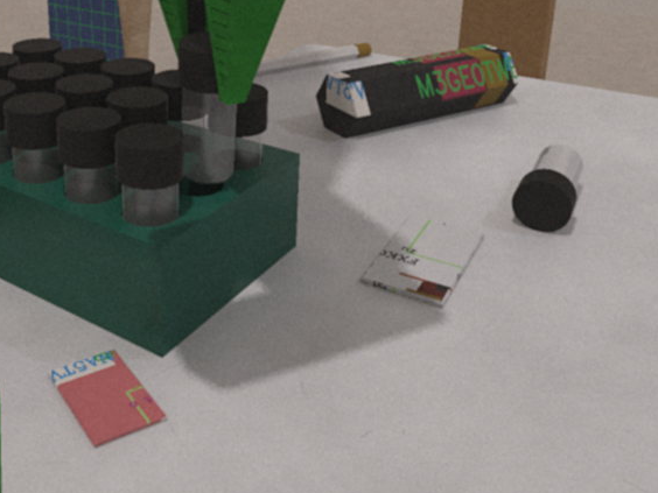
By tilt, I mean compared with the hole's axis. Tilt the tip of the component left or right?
Right
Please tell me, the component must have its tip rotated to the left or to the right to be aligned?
To the right.
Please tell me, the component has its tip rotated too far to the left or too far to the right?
Too far to the left.
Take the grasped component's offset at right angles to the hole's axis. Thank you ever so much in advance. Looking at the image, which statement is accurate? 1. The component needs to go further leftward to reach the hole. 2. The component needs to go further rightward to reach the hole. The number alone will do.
1
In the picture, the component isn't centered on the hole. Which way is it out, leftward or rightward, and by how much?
Rightward, 3.3 mm
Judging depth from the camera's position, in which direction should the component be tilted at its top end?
Away from the camera's position
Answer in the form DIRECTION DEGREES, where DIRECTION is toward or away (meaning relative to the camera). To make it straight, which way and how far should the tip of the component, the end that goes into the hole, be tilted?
toward 3
